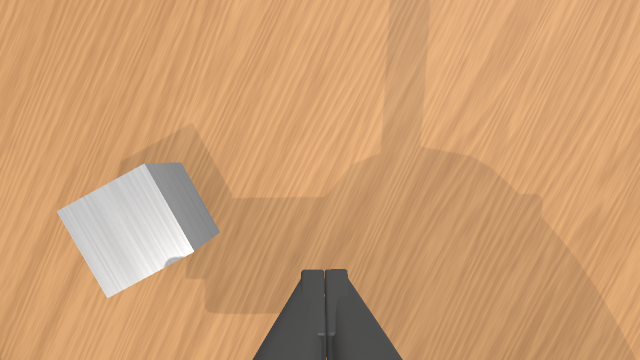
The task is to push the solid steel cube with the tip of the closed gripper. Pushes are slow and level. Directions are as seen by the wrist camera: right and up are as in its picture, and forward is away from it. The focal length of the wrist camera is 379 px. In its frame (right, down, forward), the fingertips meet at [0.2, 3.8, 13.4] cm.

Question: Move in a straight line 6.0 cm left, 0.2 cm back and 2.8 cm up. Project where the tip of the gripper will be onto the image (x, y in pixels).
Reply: [151, 207]

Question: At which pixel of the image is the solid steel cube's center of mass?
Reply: [148, 223]

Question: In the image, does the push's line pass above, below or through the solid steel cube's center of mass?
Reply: Above it

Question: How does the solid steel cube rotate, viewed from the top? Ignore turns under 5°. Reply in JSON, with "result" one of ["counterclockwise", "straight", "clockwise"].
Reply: {"result": "counterclockwise"}
